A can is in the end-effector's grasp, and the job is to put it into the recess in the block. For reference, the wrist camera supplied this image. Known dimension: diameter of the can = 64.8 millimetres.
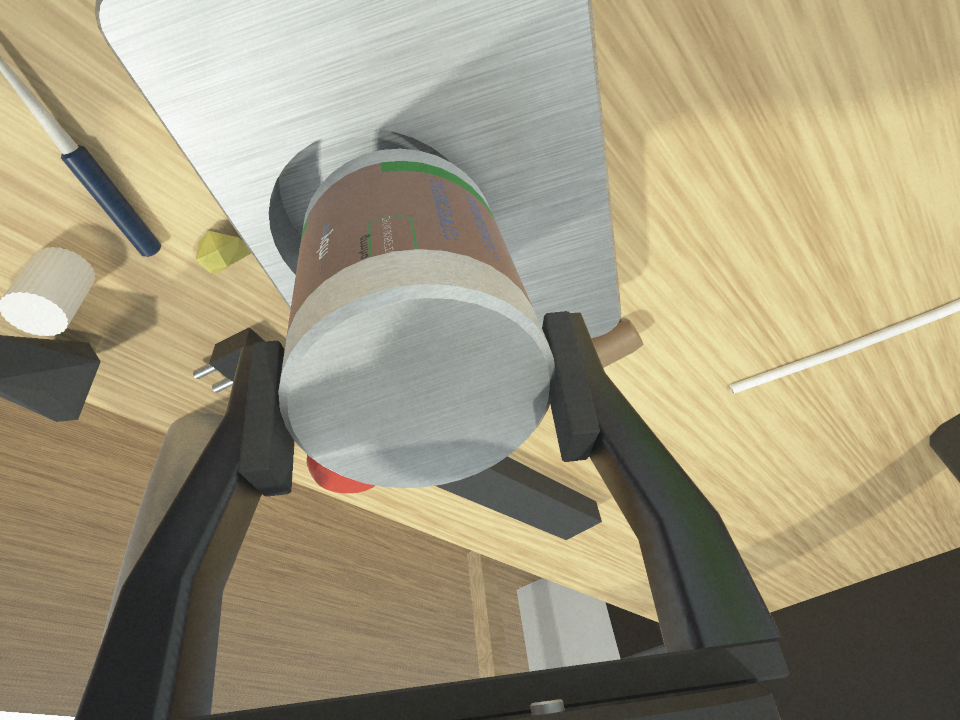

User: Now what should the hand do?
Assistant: Tilt the can's back end 3° left and 6° away from the camera, pivoting on its leading end. Shift the can 8.4 mm left. Then guide it straight in.
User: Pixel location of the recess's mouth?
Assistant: (376, 230)
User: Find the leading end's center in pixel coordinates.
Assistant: (401, 241)
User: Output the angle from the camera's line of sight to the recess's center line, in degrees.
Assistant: 33°
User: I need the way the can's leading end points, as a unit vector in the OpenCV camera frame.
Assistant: [-0.17, -0.63, 0.75]
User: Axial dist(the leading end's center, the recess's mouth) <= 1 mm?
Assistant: no
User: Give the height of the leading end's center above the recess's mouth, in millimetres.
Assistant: 8.8 mm
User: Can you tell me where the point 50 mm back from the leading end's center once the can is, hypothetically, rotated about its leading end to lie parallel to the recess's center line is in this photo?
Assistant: (403, 341)
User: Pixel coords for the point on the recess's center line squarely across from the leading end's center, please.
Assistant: (376, 244)
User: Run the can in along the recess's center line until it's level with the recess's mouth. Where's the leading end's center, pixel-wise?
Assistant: (400, 227)
